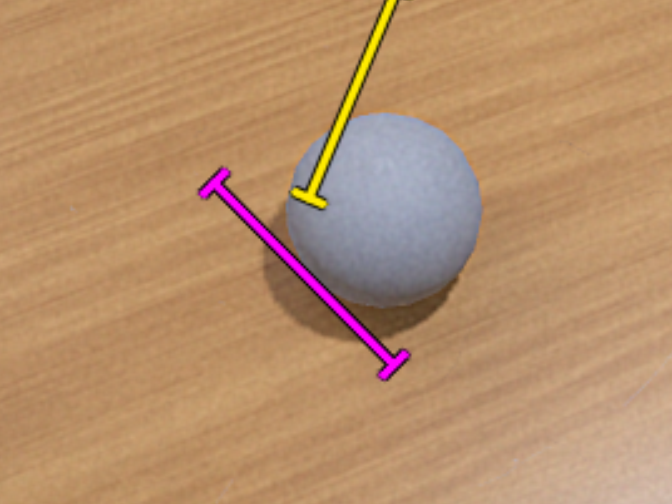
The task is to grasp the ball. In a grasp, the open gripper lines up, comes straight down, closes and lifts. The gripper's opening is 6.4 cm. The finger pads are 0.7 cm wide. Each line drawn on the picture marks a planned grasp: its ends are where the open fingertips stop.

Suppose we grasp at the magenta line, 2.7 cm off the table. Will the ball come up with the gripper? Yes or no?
No
